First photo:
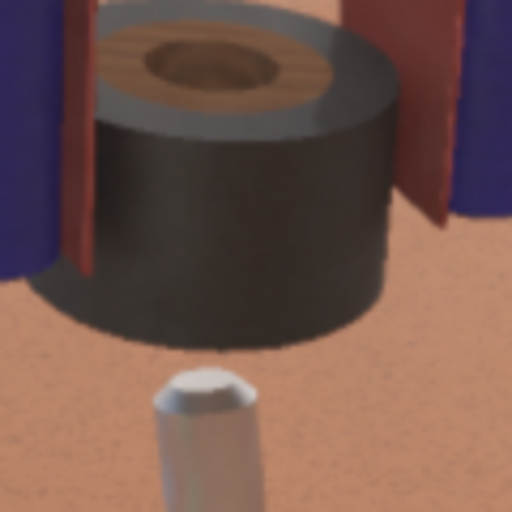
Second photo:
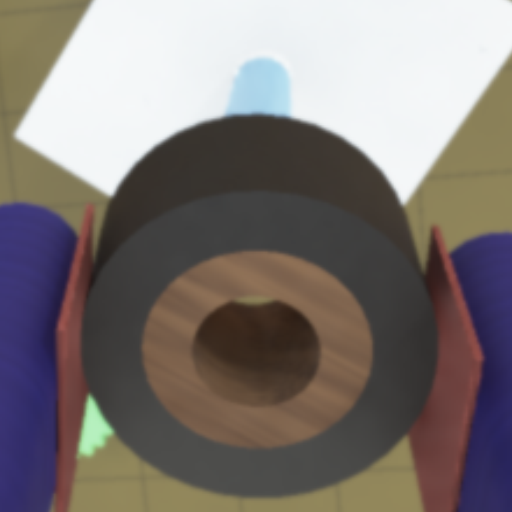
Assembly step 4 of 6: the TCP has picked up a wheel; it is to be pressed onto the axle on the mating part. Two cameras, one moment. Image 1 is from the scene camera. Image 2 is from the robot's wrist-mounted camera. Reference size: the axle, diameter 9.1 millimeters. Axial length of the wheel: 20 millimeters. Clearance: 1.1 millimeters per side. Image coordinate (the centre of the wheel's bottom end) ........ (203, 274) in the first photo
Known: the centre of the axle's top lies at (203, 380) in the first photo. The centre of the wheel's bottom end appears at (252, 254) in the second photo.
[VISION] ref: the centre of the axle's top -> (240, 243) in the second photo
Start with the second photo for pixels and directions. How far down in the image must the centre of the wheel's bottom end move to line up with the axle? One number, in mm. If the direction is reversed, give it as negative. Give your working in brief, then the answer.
Leading end at (252, 254), axle at (240, 243)
Gap along the axis ≈ 9.1 mm
Pushed straight on, it lands at (254, 232)
Its miss has a component of 11.9 px up in the image
Scale that way ≈ 8.8 px/mm
Offset = 11.9 / 8.8 = 1.4 mm
So: 1.4

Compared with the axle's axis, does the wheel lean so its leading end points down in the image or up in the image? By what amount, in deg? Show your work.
Leading end at (252, 254)
10 mm back along its center line: (254, 301)
If it were straight, that would be at (249, 282)
The difference has a component of 19.2 px down in the image
At about 9.99 px/mm, that's 19.2 / 9.99 = 1.9 mm
Its back end leans asin(1.9 / 10) = 11° that way, so its leading end points up in the image
So: 11 degrees up

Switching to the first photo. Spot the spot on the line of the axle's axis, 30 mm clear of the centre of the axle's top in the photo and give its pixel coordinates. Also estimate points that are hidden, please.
(171, 44)

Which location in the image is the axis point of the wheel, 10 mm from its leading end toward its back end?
(207, 169)

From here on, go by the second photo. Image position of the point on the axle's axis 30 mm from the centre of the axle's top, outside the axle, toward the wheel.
(228, 331)

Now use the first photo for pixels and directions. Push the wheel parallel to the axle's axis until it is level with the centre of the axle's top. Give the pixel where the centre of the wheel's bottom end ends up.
(212, 372)

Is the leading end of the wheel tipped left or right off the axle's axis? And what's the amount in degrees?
7 degrees left

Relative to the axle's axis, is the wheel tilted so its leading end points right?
No
